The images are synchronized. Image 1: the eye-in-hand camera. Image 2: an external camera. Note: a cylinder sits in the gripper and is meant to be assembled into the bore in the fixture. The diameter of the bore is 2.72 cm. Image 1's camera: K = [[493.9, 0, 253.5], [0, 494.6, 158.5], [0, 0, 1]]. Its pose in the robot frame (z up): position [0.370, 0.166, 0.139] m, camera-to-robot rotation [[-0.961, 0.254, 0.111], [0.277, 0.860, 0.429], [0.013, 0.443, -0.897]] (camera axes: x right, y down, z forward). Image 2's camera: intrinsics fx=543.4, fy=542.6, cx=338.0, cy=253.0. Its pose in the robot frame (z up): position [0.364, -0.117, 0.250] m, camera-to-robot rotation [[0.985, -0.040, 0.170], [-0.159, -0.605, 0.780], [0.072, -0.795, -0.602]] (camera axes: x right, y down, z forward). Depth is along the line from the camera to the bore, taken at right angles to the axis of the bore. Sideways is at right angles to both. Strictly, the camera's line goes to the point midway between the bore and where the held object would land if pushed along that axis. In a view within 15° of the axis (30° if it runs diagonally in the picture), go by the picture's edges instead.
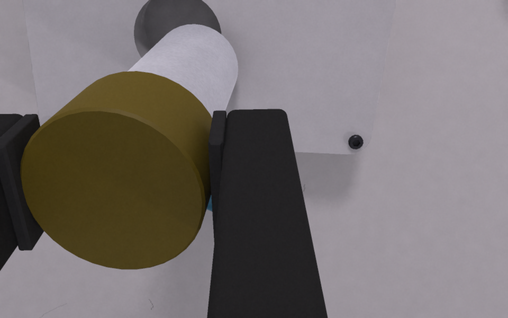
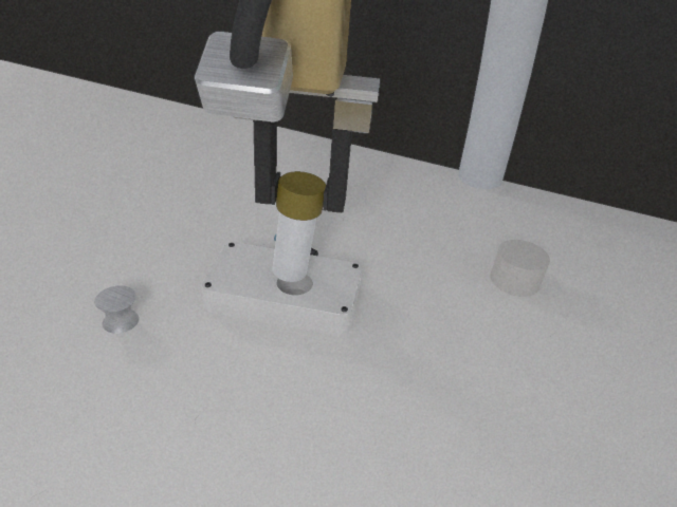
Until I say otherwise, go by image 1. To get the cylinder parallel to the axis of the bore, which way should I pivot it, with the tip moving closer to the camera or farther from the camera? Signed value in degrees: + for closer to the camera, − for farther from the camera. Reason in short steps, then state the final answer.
Tip at [196, 67]
50 mm back along its center line: [153, 132]
If it were straight, that would be at [175, 130]
The difference has a component of 11.5 px farther from the camera
At about 4.15 px/mm, that's 11.5 / 4.15 = 2.8 mm
Its back end leans asin(2.8 / 50) = 3° that way, so its tip points closer to the camera
So: -3
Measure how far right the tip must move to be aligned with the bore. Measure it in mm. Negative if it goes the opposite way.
-8.7
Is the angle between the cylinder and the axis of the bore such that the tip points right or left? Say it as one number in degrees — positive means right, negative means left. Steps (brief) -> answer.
Tip at [196, 67]
50 mm back along its center line: [153, 132]
If it were straight, that would be at [175, 130]
The difference has a component of 19.0 px left
At about 4.65 px/mm, that's 19.0 / 4.65 = 4.1 mm
Its back end leans asin(4.1 / 50) = 5° that way, so its tip points right
So: 5
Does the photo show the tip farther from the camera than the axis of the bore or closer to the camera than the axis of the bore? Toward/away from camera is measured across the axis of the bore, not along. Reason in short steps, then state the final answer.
Image 1: tip at [196, 67], bore at [177, 37]
Image 2: tip at [289, 270], bore at [294, 283]
Let g be the gap along the axis, d the offset away from image 1's camera, and s the offset to the right in image 1
s ≈ 8.7 mm
In image 1 it looks 4.9 mm out along the axis: 0.25 g + 0.96 d - 0.1 s = 4.9
In image 2 it looks 9.4 mm out along the axis: 0.76 g + 0.53 d + 0.38 s = 9.4
Solving: g = 4.7 mm, d = 4.8 mm
So: farther
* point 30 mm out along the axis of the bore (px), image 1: [163, 63]
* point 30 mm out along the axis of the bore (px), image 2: [295, 251]
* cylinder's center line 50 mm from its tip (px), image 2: [297, 215]
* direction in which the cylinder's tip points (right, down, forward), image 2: [-0.17, 0.79, 0.59]
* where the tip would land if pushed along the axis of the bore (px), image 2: [289, 275]
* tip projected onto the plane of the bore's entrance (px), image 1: [197, 62]
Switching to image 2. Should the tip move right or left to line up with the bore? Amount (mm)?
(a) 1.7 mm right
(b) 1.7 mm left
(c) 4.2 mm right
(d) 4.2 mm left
c
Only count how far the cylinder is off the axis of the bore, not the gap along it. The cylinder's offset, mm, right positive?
-4.2 mm
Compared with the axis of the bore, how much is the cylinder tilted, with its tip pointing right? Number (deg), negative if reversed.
-6
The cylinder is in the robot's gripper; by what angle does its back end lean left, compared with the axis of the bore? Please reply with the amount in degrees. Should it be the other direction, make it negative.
-6
